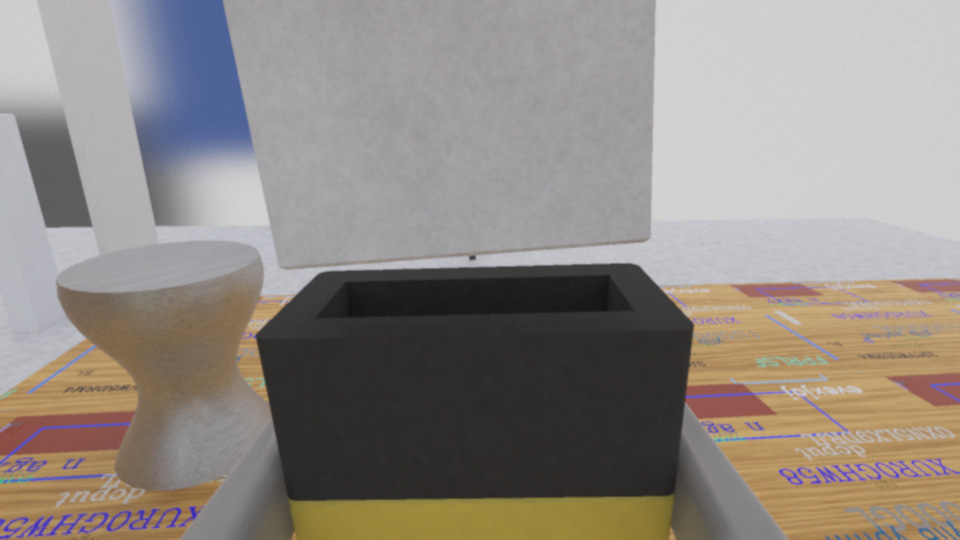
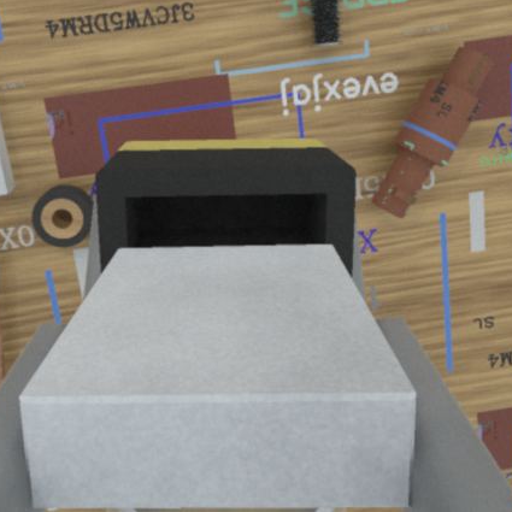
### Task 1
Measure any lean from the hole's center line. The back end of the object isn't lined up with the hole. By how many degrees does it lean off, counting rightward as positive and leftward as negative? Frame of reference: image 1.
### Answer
-3°
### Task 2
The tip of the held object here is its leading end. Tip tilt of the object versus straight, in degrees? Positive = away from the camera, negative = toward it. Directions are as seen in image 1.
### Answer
-2°
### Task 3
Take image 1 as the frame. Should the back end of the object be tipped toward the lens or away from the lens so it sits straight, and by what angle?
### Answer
Toward the lens, 2°
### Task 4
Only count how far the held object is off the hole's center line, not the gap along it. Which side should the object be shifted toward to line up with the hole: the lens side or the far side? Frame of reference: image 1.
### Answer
the far side
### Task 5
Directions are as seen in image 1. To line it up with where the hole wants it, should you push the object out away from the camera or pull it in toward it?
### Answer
Push out
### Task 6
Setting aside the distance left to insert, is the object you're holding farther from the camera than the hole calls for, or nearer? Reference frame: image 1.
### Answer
Nearer
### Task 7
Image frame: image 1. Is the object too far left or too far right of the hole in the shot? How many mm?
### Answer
Left, 1.0 mm
